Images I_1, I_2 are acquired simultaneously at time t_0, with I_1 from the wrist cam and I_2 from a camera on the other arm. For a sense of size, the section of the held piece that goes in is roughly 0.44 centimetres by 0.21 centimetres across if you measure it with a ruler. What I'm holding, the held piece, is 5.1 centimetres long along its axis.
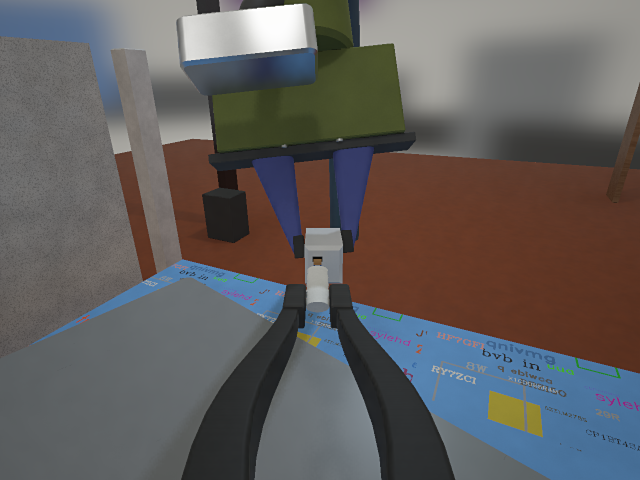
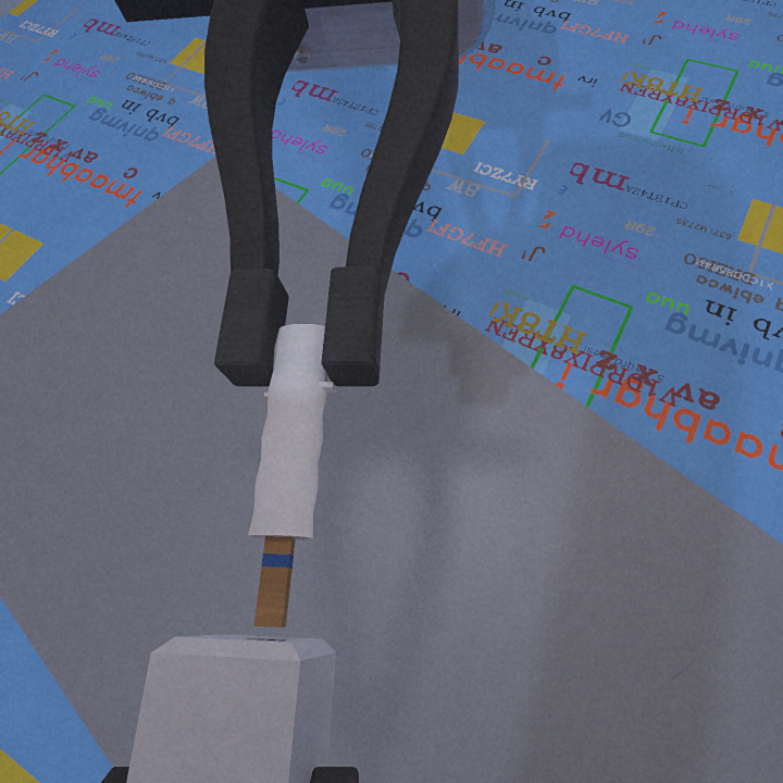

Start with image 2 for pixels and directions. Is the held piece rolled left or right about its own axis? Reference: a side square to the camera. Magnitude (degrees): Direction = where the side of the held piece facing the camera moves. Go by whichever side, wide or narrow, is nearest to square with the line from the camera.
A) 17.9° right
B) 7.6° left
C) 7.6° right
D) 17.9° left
D
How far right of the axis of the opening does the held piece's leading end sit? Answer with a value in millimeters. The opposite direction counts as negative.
0.0
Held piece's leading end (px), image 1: (317, 260)
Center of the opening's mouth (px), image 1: (317, 259)
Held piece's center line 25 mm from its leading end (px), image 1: (317, 280)
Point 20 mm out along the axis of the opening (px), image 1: (317, 274)
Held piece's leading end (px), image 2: (269, 626)
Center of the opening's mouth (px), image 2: (268, 639)
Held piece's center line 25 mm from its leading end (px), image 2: (288, 467)
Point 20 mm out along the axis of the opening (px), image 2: (284, 507)
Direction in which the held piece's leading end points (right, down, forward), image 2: [-0.04, 0.93, -0.37]
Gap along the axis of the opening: 1.8 mm
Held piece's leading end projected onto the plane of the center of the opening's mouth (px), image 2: (268, 639)
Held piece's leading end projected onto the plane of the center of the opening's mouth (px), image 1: (317, 259)
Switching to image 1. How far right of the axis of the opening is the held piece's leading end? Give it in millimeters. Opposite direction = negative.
0.0
